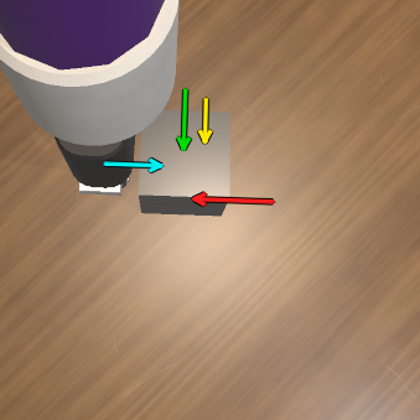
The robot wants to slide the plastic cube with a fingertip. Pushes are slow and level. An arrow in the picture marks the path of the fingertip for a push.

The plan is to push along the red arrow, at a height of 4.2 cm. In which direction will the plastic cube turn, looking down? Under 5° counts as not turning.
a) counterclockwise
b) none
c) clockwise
c
